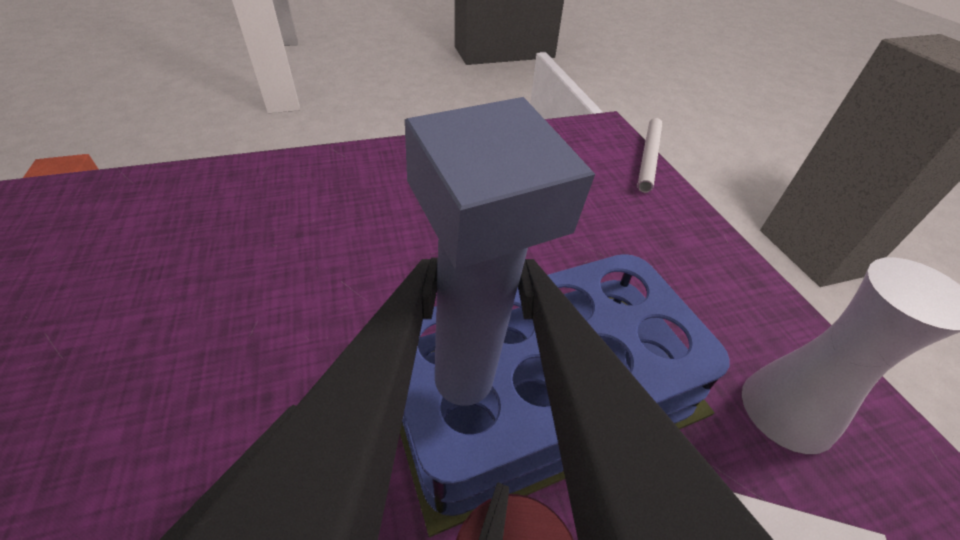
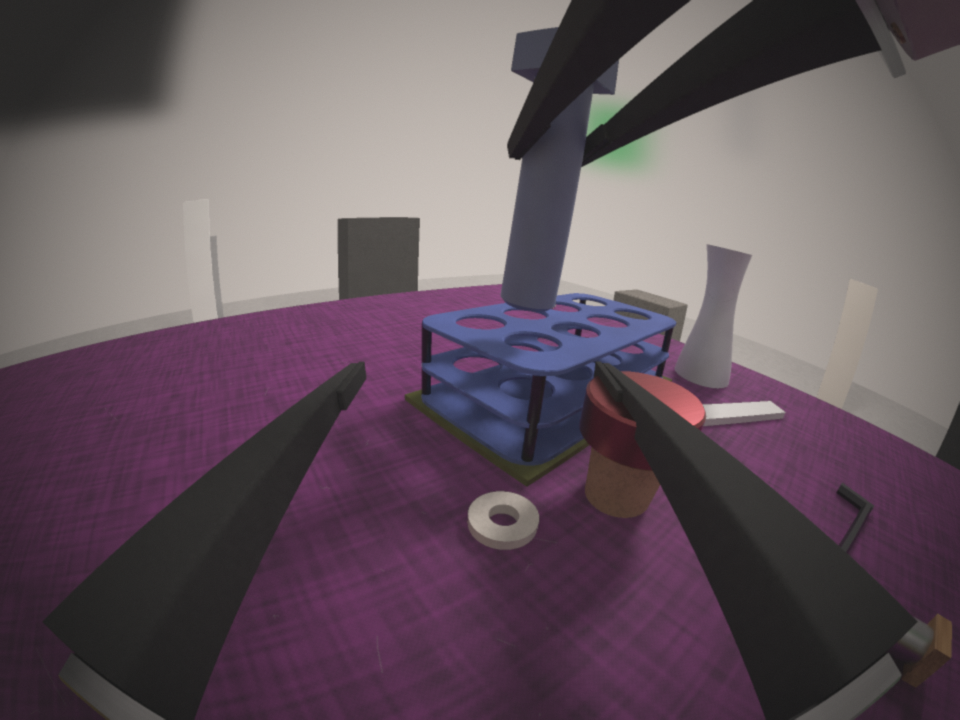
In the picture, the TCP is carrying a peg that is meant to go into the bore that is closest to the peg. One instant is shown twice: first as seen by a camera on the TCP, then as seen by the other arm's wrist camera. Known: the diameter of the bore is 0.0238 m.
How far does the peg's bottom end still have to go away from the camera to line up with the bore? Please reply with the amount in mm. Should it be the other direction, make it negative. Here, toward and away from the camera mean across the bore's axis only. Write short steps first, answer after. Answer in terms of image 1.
Image 1: tip at (463, 379), bore at (469, 404)
Image 2: tip at (526, 304), bore at (532, 340)
Let g be the gap along the axis, d the offset away from image 1's camera, and s the offset to the right in image 1
s ≈ -2.7 mm
In image 1 it looks 9.4 mm out along the axis: 0.45 g + 0.89 d + 0.01 s = 9.4
In image 2 it looks 14.6 mm out along the axis: 0.95 g + 0.28 d + 0.15 s = 14.6
Solving: g = 14.9 mm, d = 3.1 mm
So: -3.1
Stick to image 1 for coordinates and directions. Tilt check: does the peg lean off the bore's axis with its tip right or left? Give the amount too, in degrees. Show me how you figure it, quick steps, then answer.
Tip at (463, 379)
50 mm back along its center line: (473, 307)
If it were straight, that would be at (465, 296)
The difference has a component of 8.3 px right
At about 3.26 px/mm, that's 8.3 / 3.26 = 2.5 mm
Its top leans asin(2.5 / 50) = 3° that way, so its tip points left
So: 3° left
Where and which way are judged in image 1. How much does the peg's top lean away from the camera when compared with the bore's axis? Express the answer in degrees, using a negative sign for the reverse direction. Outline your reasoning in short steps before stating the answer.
Tip at (463, 379)
50 mm back along its center line: (473, 307)
If it were straight, that would be at (465, 296)
The difference has a component of 10.2 px closer to the camera
At about 2.55 px/mm, that's 10.2 / 2.55 = 4.0 mm
Its top leans asin(4.0 / 50) = 5° that way, so its tip points farther from the camera
So: -5
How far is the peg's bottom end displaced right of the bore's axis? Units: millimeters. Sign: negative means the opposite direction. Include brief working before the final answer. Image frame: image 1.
Tip at (463, 379), bore at (469, 404)
Gap along the axis ≈ 14.9 mm
Pushed straight in, it lands at (463, 397)
Its miss has a component of 6.7 px left
Scale that way ≈ 2.44 px/mm
Offset = 6.7 / 2.44 = 2.7 mm
So: -2.7
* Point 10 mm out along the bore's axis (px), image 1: (470, 392)
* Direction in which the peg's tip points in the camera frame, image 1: [-0.08, 0.64, 0.76]
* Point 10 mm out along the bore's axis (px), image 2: (534, 317)
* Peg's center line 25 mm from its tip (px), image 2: (537, 244)
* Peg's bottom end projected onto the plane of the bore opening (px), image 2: (523, 338)
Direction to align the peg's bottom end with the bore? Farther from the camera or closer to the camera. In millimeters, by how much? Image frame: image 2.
1.4 mm closer
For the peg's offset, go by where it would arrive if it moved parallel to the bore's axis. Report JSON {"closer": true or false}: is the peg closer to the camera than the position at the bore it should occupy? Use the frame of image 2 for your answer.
{"closer": false}
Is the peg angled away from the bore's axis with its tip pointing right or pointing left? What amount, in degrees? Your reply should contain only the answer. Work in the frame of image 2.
5° left
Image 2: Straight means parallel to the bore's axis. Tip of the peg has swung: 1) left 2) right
1
